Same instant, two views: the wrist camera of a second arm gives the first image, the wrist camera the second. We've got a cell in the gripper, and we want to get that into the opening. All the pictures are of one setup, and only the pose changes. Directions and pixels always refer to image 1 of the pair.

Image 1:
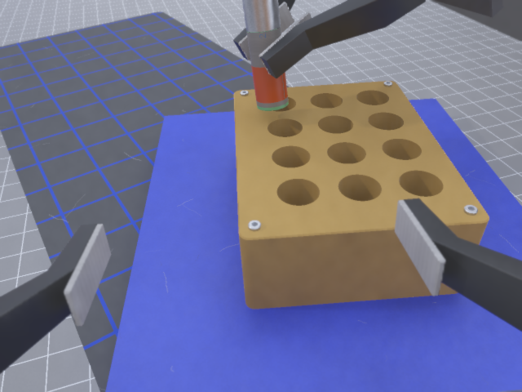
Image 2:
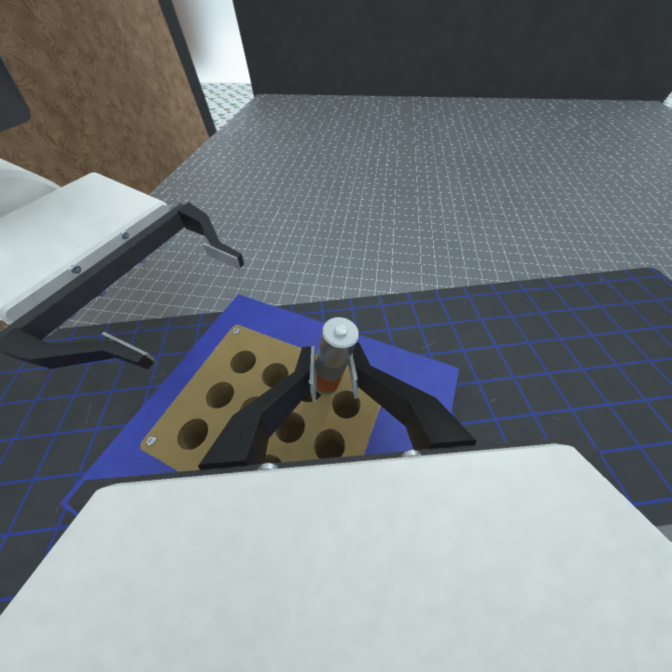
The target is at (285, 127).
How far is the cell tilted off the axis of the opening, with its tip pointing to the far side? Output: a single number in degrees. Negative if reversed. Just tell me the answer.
-8
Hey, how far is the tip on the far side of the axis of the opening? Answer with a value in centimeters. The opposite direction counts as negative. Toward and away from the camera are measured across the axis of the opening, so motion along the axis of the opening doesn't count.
0.82
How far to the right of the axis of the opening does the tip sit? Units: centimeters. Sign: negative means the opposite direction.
-0.53
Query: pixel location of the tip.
(272, 105)
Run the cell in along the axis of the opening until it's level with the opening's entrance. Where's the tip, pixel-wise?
(273, 118)
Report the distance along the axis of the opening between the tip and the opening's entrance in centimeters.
0.66 cm

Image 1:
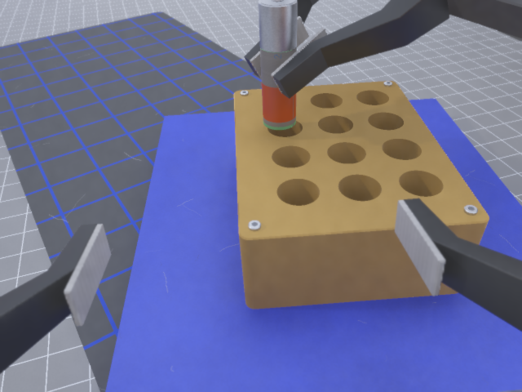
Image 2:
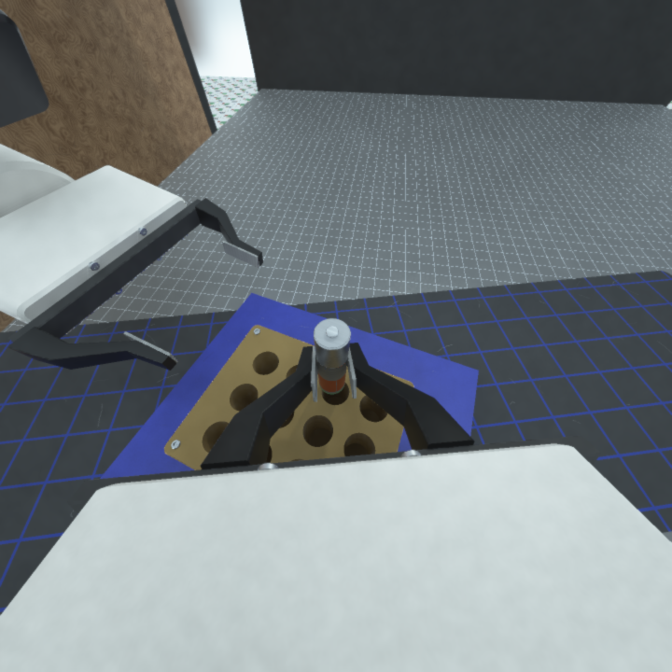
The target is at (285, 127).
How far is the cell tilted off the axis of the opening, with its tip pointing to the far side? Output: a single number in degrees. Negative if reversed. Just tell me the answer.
-1
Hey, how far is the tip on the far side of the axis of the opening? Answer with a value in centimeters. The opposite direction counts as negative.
-0.34
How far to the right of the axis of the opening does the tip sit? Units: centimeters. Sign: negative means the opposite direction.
-0.24
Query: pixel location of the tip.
(279, 122)
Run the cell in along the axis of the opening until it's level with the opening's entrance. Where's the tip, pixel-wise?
(279, 131)
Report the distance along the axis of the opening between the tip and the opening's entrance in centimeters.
0.47 cm

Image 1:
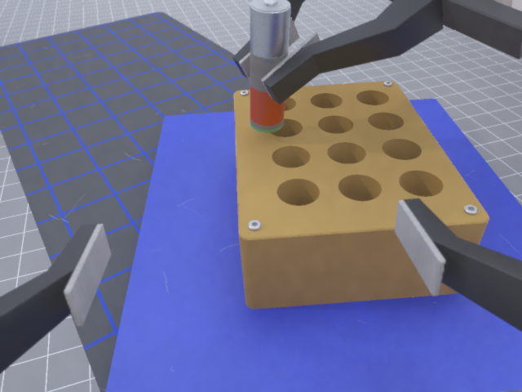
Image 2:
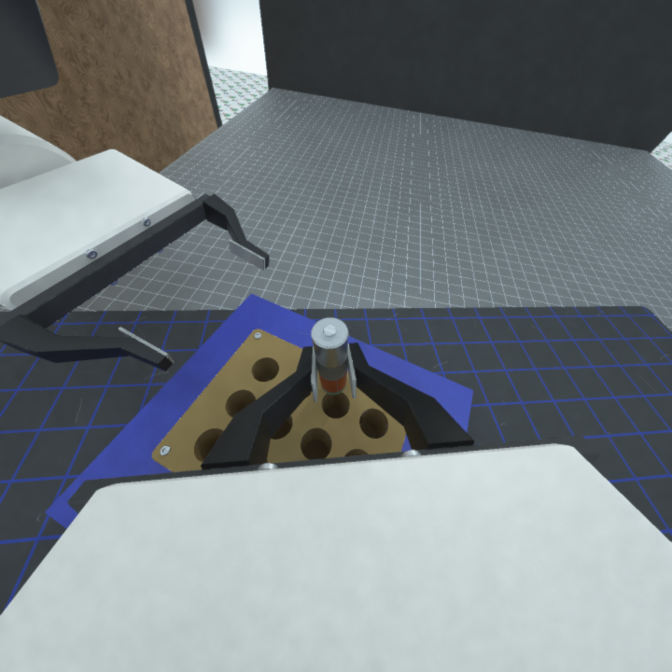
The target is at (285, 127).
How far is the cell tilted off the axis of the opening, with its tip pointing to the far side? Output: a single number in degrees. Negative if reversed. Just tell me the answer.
5
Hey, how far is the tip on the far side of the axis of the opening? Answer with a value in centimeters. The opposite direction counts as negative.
-0.65
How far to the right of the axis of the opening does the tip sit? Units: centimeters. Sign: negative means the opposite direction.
-0.80
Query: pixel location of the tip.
(266, 123)
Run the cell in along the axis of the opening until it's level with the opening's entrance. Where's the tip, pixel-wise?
(267, 135)
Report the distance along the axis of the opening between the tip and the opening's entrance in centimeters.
0.62 cm

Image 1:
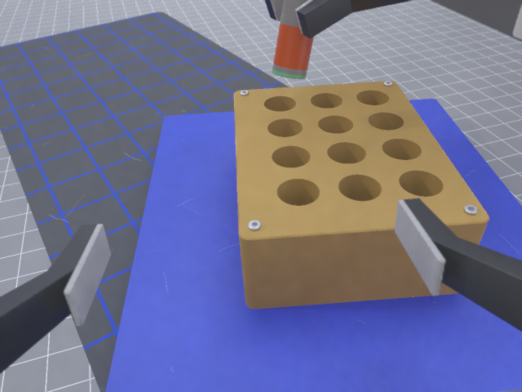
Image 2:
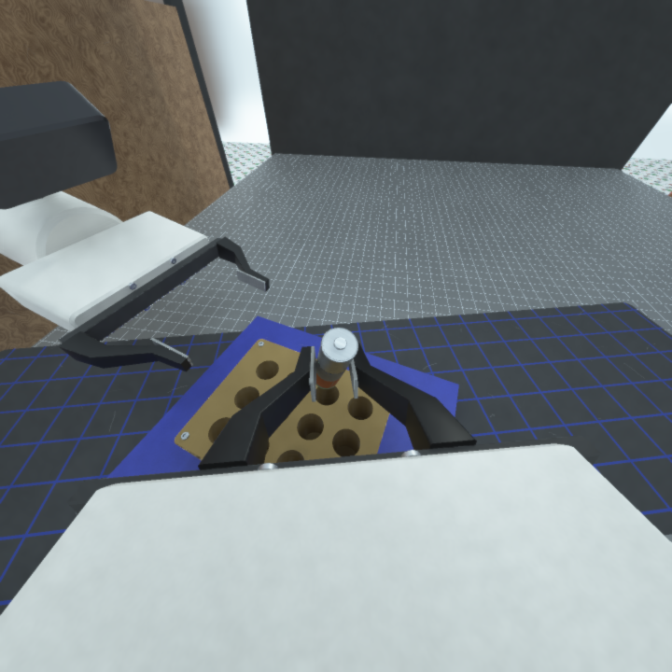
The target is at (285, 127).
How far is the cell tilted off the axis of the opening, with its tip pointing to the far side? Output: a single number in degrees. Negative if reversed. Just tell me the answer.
-16
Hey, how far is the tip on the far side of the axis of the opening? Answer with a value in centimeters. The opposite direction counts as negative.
0.11
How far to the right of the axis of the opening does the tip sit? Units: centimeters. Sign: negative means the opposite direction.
0.16
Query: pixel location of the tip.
(288, 75)
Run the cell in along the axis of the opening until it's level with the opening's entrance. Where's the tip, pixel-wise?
(288, 126)
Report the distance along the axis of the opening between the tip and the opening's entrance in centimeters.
2.40 cm

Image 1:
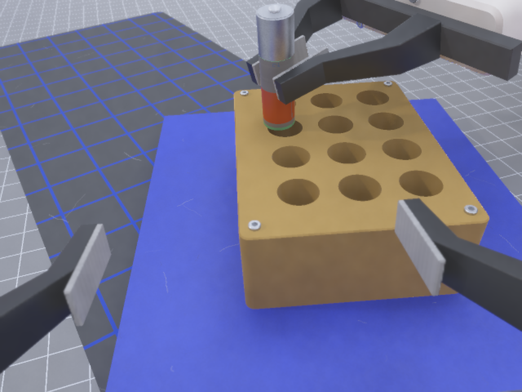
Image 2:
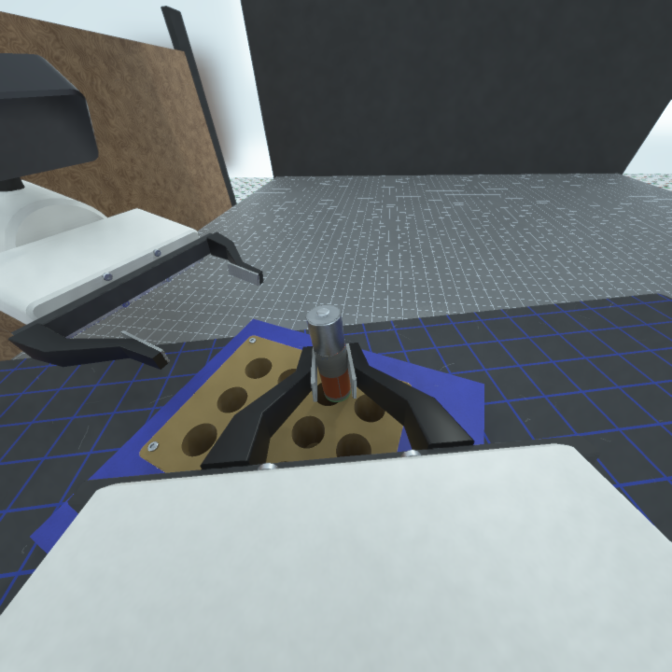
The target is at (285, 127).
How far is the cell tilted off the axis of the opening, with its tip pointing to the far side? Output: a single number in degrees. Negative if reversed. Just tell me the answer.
6
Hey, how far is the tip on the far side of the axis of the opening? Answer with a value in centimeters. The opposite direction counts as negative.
0.41
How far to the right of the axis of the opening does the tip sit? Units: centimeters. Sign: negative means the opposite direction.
-0.26
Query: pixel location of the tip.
(279, 121)
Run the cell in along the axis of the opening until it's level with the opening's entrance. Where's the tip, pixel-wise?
(279, 123)
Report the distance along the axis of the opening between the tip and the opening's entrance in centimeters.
0.08 cm

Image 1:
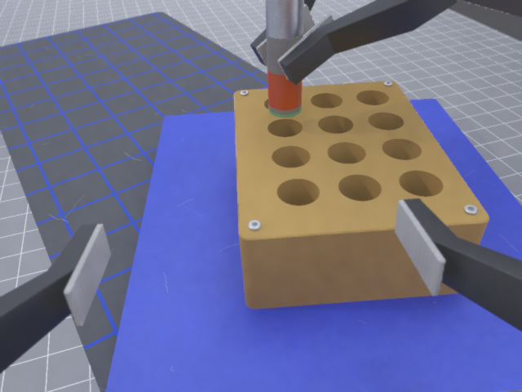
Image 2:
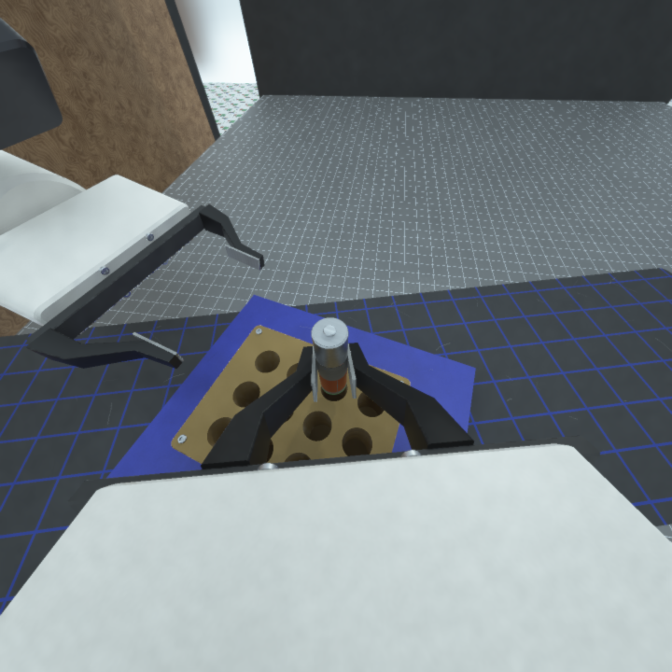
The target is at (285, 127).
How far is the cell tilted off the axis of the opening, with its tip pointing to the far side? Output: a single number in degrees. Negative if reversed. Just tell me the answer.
0
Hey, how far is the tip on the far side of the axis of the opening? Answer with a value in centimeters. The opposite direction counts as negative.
0.00
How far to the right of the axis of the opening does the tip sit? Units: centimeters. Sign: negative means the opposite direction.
0.00
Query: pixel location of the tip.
(285, 110)
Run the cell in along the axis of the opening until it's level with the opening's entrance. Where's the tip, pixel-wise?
(285, 127)
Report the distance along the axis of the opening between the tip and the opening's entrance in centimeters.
0.88 cm
